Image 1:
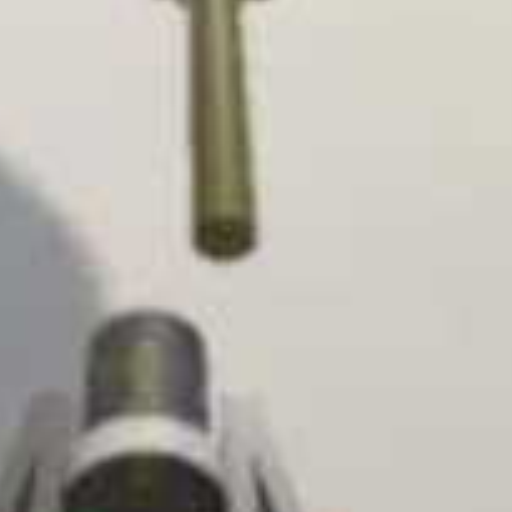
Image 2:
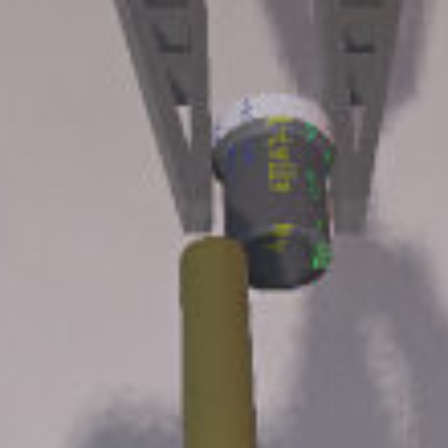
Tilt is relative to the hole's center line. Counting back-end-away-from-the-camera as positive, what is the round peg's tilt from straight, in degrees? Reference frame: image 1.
-11 degrees
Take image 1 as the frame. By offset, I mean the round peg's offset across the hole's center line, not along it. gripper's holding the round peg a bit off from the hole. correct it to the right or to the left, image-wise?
to the left
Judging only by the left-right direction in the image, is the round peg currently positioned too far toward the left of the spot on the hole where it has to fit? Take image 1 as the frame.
No
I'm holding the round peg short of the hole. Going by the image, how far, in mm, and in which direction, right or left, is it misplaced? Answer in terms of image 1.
10.3 mm, right
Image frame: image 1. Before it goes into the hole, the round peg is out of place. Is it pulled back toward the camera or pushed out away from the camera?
Pulled back
